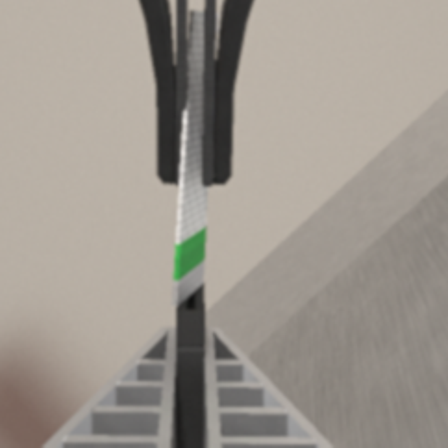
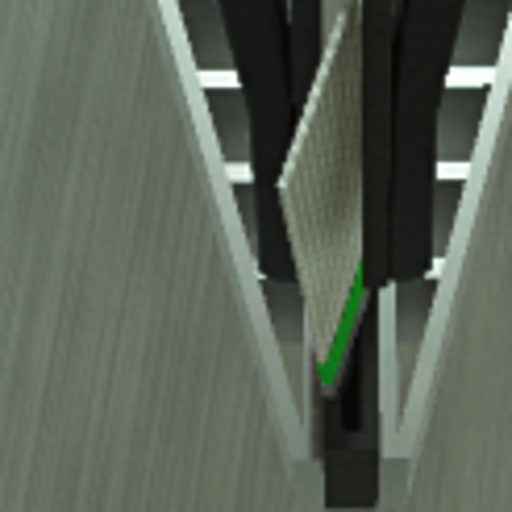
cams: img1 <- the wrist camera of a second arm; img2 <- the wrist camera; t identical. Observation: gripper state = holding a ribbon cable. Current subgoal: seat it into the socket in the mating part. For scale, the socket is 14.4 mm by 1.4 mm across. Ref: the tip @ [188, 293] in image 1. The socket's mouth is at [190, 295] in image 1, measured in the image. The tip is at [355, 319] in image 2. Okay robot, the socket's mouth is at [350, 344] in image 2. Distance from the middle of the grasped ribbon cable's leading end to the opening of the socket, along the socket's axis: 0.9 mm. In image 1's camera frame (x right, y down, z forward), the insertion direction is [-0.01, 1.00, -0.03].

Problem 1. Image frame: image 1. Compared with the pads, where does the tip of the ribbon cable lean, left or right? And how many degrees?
3° left
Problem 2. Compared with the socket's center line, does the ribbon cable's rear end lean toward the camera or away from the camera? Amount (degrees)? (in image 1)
0°
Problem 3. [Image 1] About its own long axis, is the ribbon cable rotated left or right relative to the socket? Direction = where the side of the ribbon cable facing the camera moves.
Left
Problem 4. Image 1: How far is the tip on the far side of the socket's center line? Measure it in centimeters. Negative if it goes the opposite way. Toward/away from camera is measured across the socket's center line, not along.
-0.2
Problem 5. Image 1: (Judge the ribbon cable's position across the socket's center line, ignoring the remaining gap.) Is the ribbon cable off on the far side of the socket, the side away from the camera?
No
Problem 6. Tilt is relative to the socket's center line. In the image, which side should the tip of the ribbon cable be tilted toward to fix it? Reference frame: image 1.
Right
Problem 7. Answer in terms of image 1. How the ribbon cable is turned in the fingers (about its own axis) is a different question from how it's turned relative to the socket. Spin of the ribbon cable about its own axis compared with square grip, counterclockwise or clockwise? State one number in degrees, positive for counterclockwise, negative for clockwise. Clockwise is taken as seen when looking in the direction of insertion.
-19
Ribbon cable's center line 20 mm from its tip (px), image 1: [195, 175]
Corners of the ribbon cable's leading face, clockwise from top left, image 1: [171, 305], [198, 282], [203, 282], [176, 306]
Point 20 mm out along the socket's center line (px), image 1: [192, 178]
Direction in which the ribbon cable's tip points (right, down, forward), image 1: [-0.06, 1.00, -0.03]
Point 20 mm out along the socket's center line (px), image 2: [349, 266]
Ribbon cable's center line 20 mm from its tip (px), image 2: [342, 237]
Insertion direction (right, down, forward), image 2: [-0.01, 0.29, 0.96]
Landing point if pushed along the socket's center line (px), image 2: [355, 322]
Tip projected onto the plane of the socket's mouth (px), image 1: [188, 298]
